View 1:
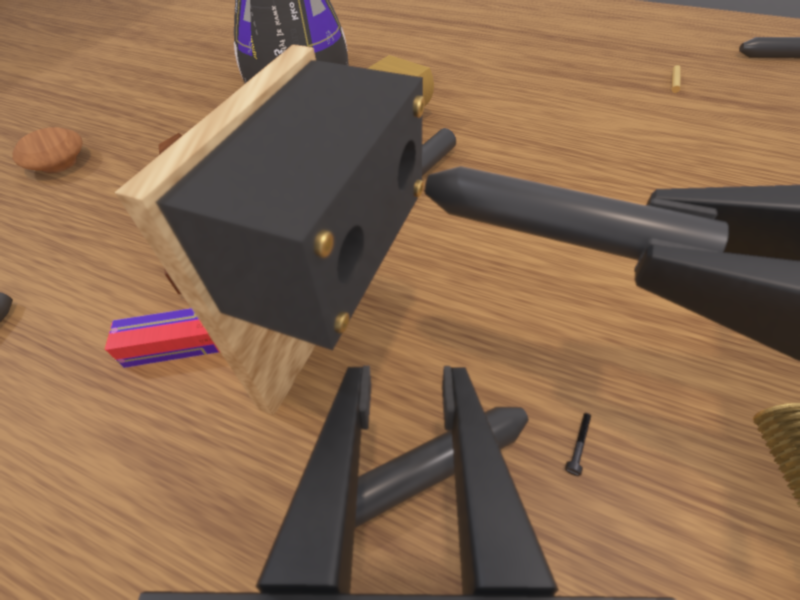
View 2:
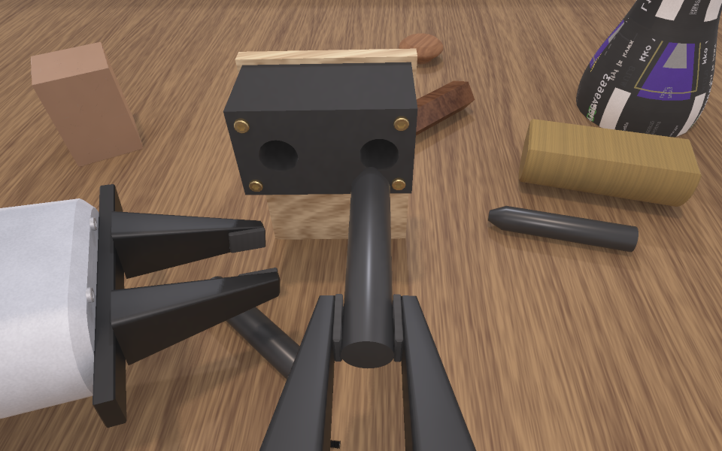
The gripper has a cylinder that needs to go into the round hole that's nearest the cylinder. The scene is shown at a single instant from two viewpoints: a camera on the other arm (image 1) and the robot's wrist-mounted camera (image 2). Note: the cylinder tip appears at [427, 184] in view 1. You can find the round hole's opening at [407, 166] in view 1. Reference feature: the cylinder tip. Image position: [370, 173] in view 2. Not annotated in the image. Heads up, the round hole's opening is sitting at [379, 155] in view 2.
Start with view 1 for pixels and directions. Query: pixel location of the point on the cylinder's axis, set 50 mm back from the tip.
[609, 226]
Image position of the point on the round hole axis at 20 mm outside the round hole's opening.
[473, 180]
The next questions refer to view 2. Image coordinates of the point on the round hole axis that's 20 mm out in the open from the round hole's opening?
[380, 190]
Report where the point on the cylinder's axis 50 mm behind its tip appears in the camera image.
[368, 280]
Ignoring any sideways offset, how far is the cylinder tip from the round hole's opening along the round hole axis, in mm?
8 mm
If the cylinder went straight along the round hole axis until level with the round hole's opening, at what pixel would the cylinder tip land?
[370, 160]
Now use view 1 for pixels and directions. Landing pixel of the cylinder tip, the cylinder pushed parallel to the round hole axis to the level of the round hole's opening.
[403, 179]
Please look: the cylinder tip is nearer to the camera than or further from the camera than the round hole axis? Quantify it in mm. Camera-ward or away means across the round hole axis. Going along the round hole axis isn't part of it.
Nearer, 1 mm
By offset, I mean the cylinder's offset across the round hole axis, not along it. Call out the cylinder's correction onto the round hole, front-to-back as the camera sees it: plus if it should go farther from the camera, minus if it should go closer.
+1 mm
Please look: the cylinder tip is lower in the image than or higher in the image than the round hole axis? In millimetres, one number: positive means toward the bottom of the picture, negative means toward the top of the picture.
4
